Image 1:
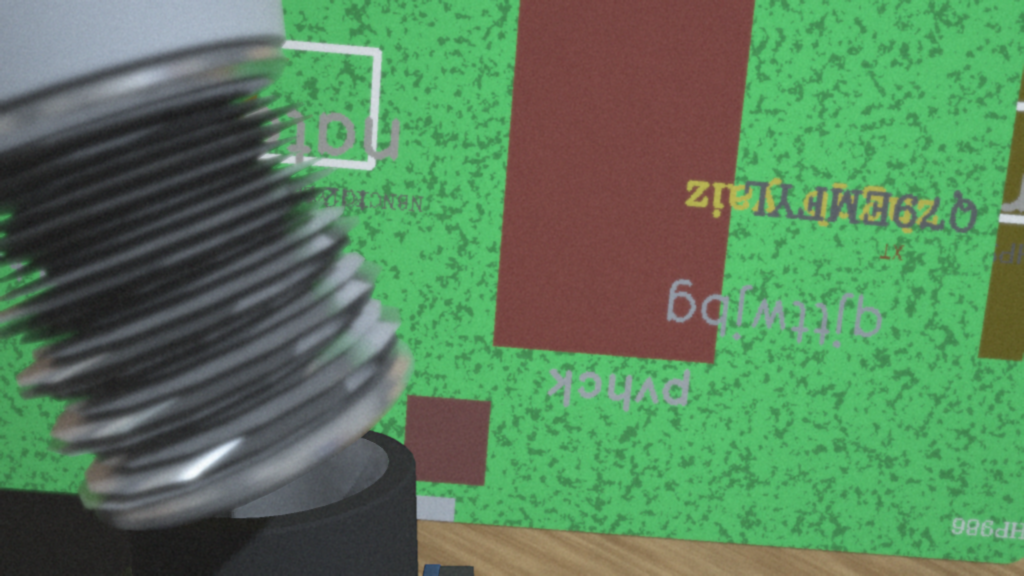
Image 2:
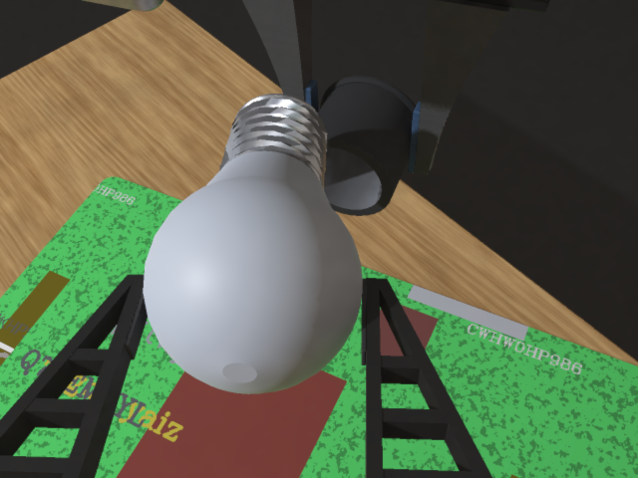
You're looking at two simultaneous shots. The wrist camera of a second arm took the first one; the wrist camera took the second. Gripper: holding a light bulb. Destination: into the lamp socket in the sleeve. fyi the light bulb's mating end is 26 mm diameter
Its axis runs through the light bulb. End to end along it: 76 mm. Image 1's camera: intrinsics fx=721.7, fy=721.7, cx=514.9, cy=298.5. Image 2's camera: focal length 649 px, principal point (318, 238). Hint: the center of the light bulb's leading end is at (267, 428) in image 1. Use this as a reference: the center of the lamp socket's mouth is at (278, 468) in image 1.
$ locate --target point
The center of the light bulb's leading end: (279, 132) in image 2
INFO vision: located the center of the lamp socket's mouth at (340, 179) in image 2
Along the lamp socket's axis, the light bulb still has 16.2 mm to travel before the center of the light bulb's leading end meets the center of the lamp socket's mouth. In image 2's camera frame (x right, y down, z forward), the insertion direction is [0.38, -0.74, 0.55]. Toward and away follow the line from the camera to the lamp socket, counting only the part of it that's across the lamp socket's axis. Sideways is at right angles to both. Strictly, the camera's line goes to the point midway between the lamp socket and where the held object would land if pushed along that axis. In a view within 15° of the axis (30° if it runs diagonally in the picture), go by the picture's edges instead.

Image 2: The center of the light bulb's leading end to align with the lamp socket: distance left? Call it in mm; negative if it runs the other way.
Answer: -22.0
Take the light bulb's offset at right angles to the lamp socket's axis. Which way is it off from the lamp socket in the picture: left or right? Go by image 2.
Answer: Left
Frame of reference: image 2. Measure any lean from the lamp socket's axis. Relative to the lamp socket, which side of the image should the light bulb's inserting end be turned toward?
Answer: Right
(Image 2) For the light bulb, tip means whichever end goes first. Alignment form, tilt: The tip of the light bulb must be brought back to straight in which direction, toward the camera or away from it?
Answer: The tip must be brought back 16° toward the camera.
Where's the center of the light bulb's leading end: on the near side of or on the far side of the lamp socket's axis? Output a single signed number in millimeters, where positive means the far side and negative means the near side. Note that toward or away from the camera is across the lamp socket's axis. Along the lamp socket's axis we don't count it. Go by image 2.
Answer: -24.3
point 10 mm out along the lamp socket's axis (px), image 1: (274, 390)
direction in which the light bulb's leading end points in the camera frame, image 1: [0.33, 0.90, 0.29]
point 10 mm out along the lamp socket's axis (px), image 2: (329, 202)
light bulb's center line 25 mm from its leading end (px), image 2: (269, 192)
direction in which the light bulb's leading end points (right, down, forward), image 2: [0.05, -0.69, 0.72]
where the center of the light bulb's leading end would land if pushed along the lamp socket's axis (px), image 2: (303, 95)
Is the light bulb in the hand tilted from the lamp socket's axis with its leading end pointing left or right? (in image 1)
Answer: right
